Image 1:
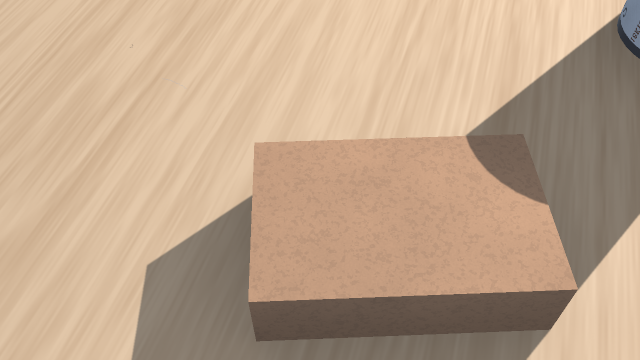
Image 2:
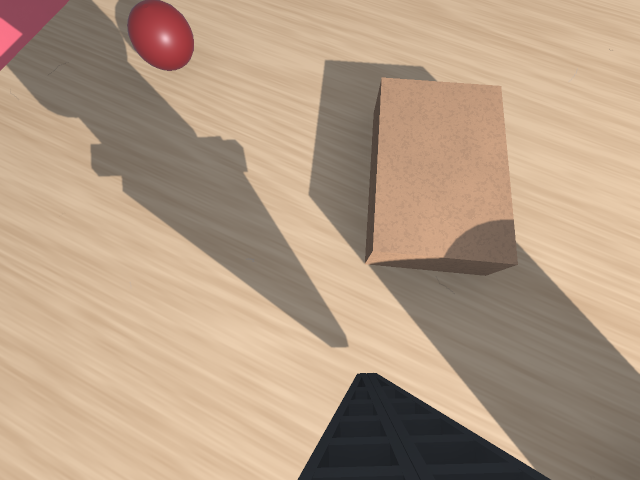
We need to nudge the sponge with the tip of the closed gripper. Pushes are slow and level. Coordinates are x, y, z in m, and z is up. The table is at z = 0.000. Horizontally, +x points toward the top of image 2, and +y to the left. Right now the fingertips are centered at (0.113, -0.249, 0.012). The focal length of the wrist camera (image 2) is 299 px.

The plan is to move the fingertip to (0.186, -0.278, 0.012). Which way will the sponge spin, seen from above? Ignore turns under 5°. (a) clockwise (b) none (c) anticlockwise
b
